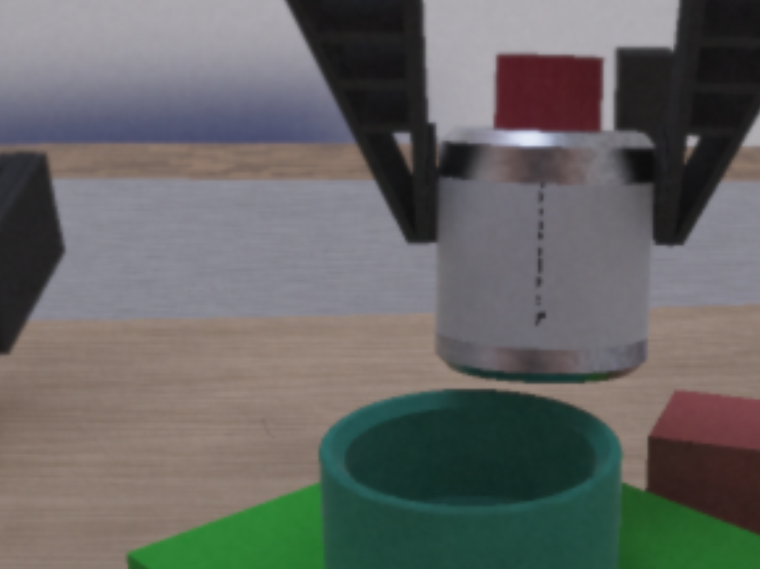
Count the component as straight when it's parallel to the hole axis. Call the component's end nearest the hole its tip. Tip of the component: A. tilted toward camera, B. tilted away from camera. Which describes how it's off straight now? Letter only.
A
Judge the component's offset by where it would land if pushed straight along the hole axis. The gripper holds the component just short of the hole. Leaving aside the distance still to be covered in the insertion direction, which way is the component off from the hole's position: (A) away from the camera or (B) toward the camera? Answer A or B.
A
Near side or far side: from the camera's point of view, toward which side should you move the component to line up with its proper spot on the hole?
Near side
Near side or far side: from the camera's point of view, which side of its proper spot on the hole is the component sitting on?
Far side
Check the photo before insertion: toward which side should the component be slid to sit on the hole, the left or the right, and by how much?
The left, 10.9 mm
